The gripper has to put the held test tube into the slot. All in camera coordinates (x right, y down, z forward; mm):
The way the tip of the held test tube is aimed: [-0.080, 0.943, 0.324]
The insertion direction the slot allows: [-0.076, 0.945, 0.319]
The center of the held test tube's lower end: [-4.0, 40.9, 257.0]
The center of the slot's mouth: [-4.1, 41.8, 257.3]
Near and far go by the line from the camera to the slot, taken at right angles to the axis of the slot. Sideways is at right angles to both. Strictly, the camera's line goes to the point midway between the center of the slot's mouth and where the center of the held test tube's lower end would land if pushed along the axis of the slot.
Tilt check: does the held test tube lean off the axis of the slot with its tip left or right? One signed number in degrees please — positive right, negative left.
0

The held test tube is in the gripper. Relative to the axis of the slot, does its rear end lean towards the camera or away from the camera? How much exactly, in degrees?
0°

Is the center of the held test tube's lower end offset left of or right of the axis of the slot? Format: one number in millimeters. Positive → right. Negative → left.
0.1
